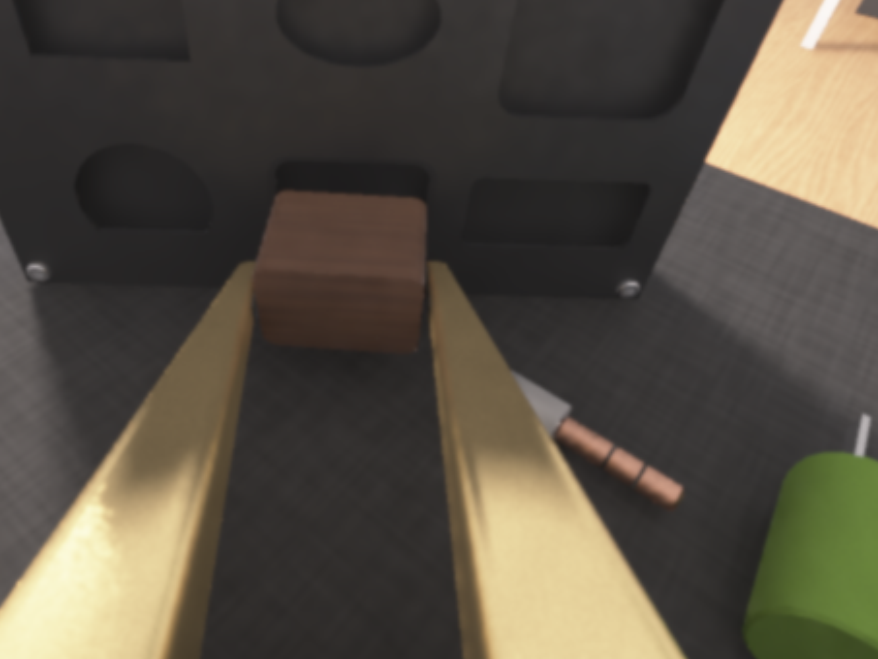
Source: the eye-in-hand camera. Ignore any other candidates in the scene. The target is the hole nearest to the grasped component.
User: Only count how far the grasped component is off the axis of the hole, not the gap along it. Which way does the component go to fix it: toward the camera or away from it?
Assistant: Toward the camera, 2 mm.
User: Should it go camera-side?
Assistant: Yes.
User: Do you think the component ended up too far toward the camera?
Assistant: No
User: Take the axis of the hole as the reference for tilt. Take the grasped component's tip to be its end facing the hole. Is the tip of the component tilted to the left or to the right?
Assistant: The tip is tilted to the right.
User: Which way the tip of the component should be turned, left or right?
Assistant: It should be turned to the left.
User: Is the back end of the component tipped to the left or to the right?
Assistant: left
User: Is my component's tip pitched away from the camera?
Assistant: No.
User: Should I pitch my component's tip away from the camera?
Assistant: Yes.
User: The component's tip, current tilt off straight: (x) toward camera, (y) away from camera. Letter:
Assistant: x
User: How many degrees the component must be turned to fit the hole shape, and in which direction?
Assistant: 2° clockwise
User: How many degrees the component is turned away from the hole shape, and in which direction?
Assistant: 2° counterclockwise
